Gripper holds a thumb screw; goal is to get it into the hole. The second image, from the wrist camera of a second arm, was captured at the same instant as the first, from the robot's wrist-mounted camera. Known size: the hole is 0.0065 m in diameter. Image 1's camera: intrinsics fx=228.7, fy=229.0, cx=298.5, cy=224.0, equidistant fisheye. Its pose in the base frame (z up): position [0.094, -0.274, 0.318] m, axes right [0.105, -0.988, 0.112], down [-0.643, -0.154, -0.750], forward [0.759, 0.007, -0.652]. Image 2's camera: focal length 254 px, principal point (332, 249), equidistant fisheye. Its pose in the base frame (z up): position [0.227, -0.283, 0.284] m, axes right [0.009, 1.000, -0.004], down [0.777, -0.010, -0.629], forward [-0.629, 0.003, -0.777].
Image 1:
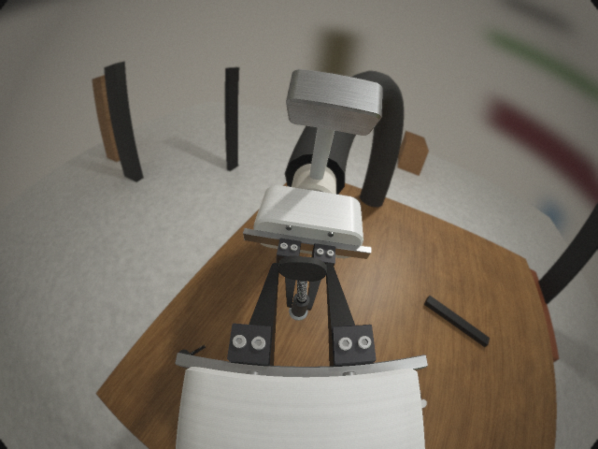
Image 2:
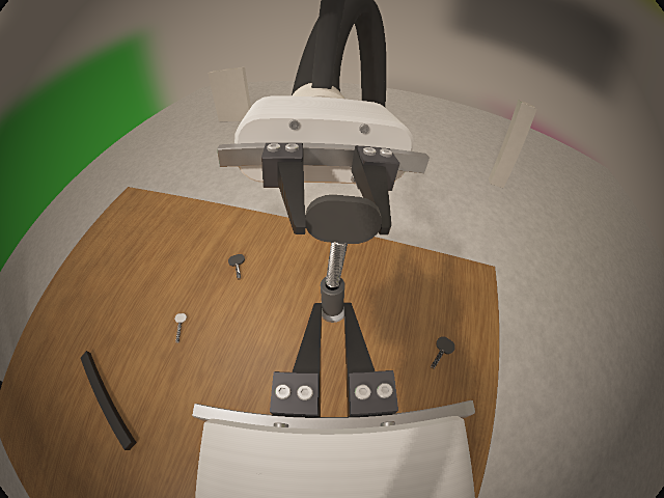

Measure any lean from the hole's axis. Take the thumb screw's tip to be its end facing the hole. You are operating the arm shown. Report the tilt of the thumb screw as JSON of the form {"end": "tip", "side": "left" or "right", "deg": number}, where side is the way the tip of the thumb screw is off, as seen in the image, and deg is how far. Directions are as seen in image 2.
{"end": "tip", "side": "left", "deg": 6}
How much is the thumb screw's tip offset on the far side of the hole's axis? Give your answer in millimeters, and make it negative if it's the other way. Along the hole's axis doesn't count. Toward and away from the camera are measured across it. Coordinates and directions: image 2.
0.0
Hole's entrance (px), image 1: (301, 299)
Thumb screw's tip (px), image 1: (301, 298)
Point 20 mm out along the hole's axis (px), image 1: (305, 284)
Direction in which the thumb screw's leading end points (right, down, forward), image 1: [0.00, 0.70, 0.71]
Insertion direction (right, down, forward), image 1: [-0.10, 0.69, 0.72]
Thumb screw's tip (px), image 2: (332, 282)
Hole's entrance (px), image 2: (332, 284)
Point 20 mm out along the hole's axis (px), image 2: (332, 252)
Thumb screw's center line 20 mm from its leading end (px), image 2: (338, 249)
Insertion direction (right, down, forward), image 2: [0.00, 0.70, 0.72]
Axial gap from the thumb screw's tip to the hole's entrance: 1.6 mm
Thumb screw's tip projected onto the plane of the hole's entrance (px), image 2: (332, 284)
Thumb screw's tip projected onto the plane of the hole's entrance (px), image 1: (301, 299)
